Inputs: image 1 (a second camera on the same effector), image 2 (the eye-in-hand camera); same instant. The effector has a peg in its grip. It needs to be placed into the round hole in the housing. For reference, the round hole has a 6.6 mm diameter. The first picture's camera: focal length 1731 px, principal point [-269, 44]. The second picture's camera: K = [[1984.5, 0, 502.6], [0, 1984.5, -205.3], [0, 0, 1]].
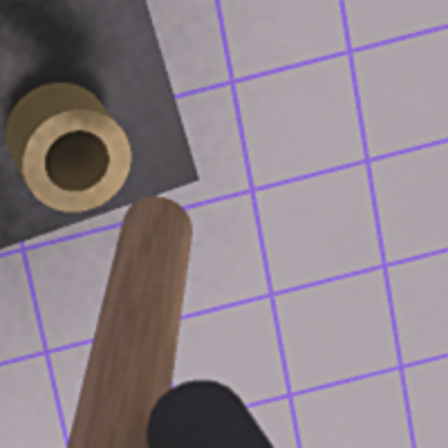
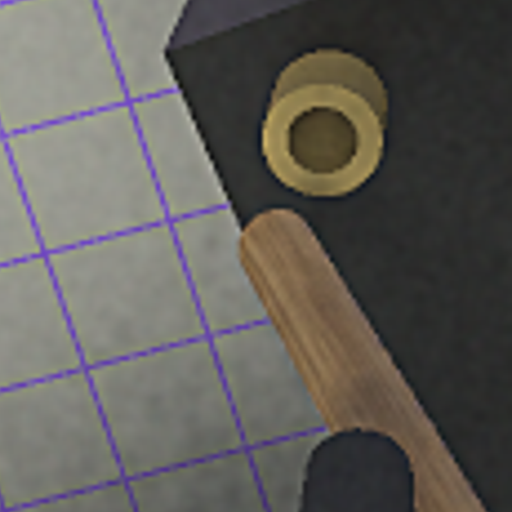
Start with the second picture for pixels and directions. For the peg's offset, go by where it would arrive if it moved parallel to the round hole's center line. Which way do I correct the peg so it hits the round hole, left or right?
right

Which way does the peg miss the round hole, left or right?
left

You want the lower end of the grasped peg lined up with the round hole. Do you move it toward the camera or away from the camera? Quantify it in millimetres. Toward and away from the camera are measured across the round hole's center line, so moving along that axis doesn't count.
1.3 mm toward

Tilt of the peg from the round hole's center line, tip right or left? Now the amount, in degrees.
19° left

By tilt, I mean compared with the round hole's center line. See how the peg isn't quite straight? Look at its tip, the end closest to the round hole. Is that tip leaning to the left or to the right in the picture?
Left

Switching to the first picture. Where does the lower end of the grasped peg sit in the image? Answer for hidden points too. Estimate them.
[157, 228]

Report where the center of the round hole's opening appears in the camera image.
[77, 161]

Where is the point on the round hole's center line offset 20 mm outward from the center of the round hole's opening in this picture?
[130, 239]

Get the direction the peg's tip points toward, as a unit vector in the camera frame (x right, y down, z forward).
[0.29, -0.25, 0.92]

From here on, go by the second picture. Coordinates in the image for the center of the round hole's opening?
[322, 140]

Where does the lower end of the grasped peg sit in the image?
[274, 244]

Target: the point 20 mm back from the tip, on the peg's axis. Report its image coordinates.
[342, 362]

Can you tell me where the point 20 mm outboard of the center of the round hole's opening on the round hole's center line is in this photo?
[303, 236]

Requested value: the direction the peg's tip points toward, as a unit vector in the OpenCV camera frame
[-0.35, -0.22, 0.91]

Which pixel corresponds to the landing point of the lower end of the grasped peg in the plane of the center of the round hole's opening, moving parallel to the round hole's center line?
[296, 149]

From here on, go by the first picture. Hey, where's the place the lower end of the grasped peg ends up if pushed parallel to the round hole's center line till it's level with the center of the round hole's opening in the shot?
[101, 153]

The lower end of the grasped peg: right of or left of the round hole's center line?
Right

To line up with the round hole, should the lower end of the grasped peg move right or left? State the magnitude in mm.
2.4 mm left
